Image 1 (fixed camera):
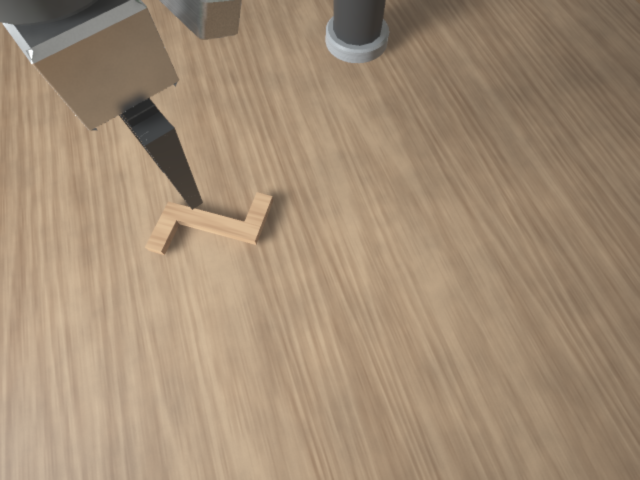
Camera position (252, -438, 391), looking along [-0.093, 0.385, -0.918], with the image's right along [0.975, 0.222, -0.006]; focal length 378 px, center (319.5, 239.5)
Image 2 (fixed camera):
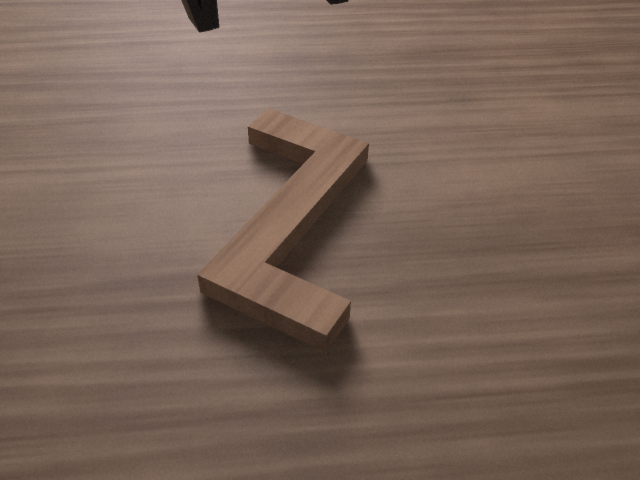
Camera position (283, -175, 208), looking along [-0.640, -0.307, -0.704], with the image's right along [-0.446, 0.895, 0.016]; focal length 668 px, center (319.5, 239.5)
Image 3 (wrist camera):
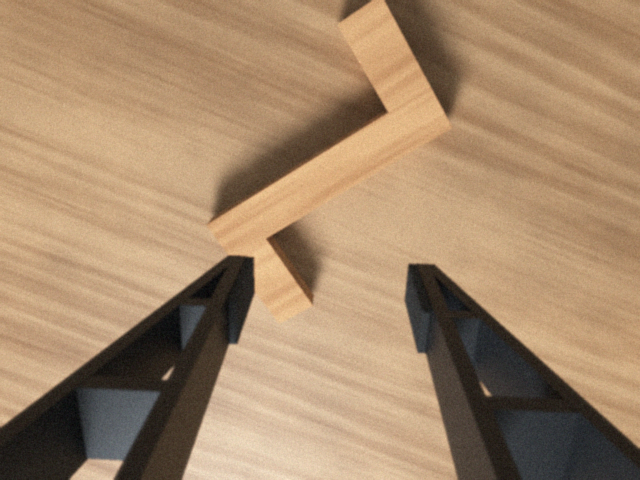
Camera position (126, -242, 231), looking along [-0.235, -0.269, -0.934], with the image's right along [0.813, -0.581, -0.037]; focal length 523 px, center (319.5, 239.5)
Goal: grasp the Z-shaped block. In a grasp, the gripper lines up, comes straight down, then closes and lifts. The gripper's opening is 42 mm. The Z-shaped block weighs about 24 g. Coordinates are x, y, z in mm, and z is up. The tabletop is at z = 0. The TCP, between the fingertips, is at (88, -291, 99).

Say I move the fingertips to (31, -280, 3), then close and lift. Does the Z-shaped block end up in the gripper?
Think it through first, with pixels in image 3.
Open fingertips: (175, 236) and (264, 240)
Their height above the table: 3 mm
Way in: a finger hits the Z-shaped block at (266, 234).
Answer: No.

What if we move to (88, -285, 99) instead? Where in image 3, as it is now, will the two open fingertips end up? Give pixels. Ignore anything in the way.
(243, 261) and (396, 268)

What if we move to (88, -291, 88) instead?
(260, 260) and (402, 266)
